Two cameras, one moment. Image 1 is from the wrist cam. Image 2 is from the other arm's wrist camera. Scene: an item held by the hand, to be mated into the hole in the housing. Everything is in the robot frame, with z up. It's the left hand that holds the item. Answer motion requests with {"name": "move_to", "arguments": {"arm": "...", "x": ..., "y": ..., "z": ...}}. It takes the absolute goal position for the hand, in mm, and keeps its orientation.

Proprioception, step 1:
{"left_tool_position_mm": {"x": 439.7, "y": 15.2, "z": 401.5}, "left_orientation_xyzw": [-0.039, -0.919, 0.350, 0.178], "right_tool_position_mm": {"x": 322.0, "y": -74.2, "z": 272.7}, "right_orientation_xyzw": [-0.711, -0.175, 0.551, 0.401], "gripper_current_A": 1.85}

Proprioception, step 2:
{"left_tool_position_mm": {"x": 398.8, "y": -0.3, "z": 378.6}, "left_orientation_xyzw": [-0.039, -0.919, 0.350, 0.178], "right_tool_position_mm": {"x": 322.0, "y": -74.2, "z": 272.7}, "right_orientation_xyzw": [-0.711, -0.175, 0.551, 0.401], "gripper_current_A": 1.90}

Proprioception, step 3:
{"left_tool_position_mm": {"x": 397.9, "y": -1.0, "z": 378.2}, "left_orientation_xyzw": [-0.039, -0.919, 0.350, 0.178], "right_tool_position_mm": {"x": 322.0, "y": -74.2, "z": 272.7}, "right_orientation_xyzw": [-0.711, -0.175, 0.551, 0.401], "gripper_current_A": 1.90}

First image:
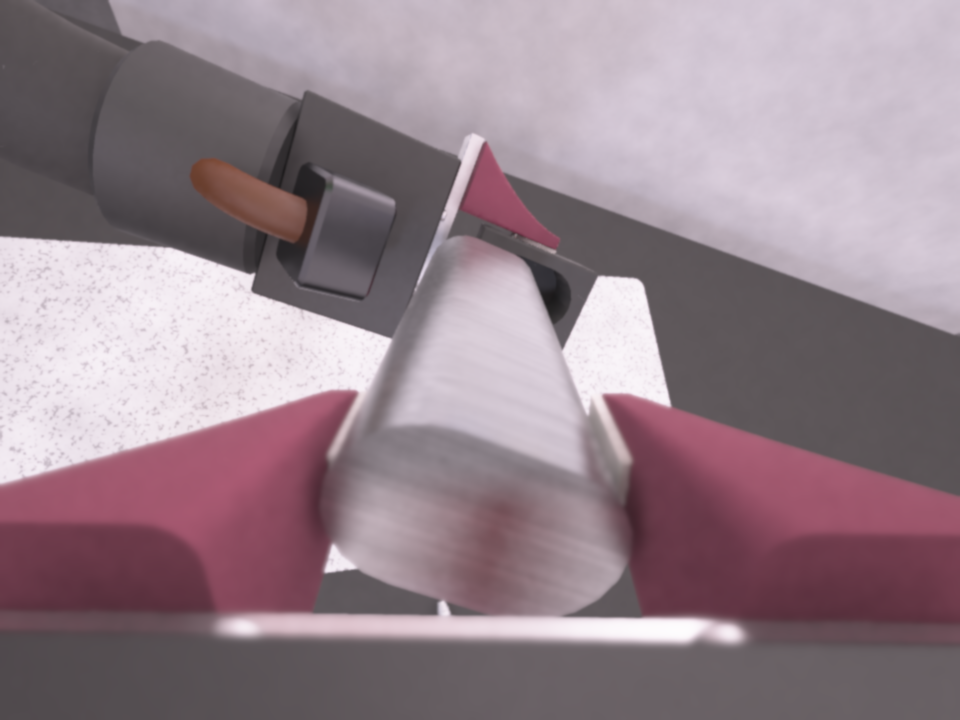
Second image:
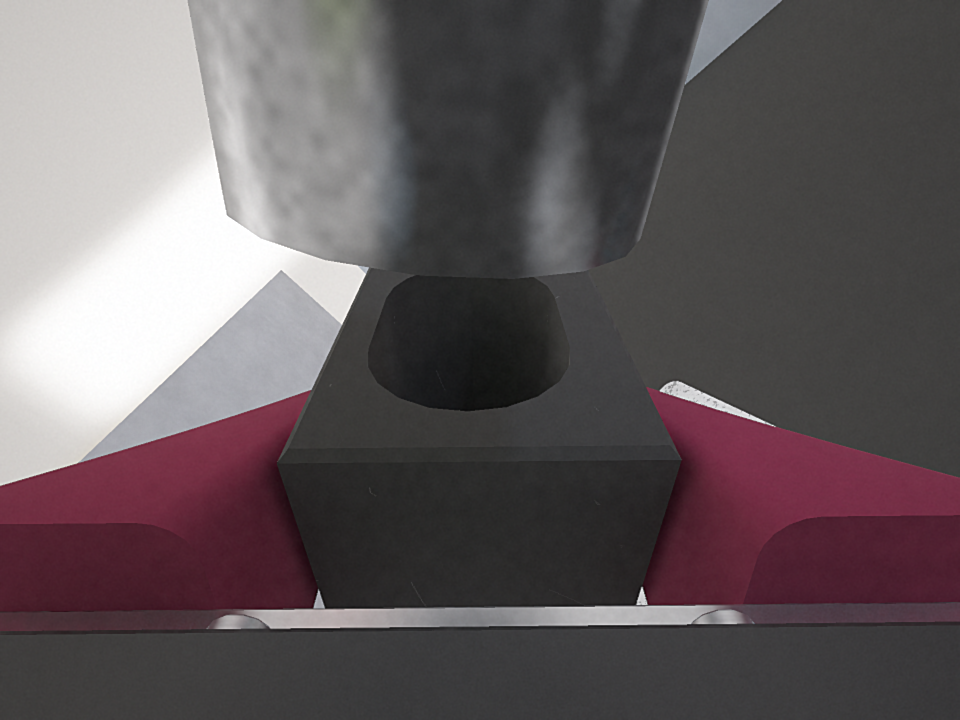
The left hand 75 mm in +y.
{"name": "move_to", "arguments": {"arm": "left", "x": 397.9, "y": 74.0, "z": 378.2}}
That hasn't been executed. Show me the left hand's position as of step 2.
{"x": 398.8, "y": -0.3, "z": 378.6}
